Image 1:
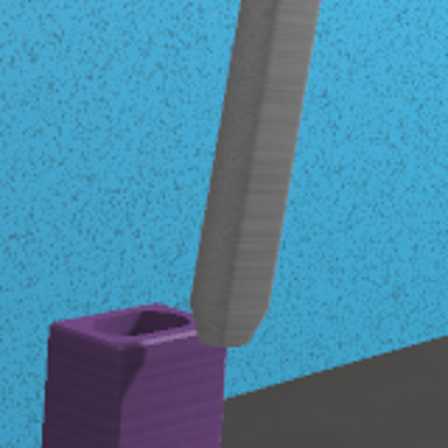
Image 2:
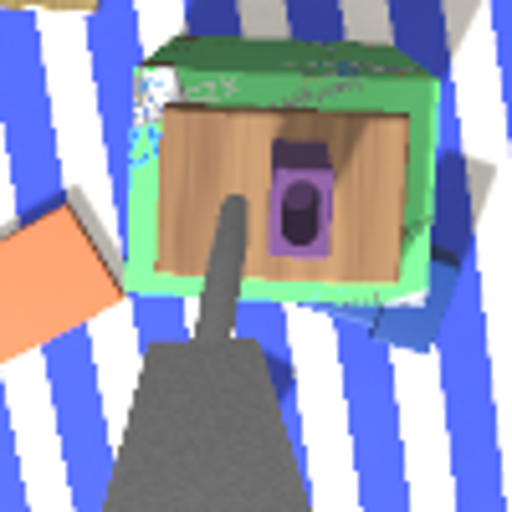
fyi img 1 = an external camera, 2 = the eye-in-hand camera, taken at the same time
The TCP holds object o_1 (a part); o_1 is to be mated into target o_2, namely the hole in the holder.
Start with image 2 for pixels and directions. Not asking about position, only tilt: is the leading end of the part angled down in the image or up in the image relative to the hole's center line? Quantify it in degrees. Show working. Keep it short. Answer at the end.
Leading end at (236, 213)
50 mm back along its center line: (216, 317)
If it were straight, that would be at (226, 280)
The difference has a component of 37.7 px down in the image
At about 6.22 px/mm, that's 37.7 / 6.22 = 6.1 mm
Its tail end leans asin(6.1 / 50) = 7° that way, so its leading end points up in the image
Answer: up, 7°

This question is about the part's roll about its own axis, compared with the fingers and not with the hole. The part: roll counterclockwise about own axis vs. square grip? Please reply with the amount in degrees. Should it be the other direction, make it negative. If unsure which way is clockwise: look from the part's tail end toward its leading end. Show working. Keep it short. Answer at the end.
Across its leading end, its midline runs from (228, 213) to (244, 214)
Square in the fingers, that would run from (228, 213) to (244, 214)
So it's rolled about 0°
Answer: 0

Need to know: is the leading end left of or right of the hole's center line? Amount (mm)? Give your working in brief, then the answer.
Leading end at (236, 213), hole at (301, 213)
Gap along the axis ≈ 0.5 mm
Pushed straight in, it lands at (236, 213)
Its miss has a component of 64.5 px left
Scale that way ≈ 5.23 px/mm
Offset = 64.5 / 5.23 = 12.3 mm
Answer: left, 12.3 mm
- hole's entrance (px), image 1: (139, 323)
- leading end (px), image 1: (223, 343)
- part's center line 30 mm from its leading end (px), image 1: (269, 69)
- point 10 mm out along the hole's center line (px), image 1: (145, 234)
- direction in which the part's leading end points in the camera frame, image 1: [-0.17, 0.98, -0.05]
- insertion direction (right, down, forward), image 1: [-0.07, 1.00, 0.02]
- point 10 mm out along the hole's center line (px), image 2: (302, 224)
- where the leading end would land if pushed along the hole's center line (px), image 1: (222, 347)
